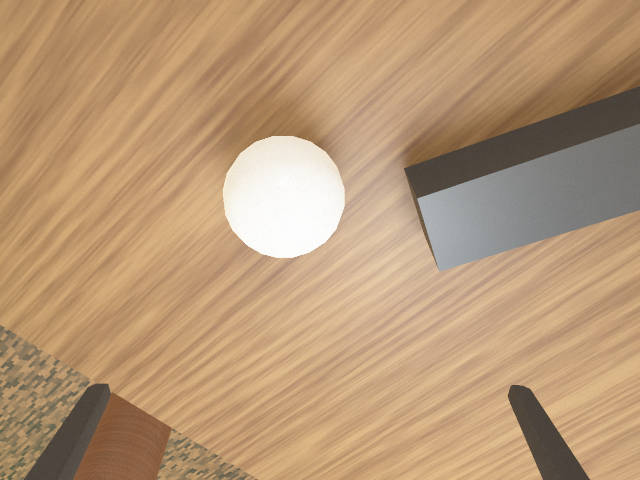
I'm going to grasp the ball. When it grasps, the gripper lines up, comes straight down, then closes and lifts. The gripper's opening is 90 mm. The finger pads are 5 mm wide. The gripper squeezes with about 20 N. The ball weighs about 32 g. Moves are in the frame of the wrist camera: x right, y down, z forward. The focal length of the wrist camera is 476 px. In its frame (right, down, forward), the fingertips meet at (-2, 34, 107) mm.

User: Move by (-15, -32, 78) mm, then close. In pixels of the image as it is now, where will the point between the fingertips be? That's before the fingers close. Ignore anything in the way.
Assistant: (275, 244)

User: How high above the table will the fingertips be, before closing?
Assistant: 32 mm

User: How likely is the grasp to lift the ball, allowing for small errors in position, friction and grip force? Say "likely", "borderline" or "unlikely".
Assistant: unlikely
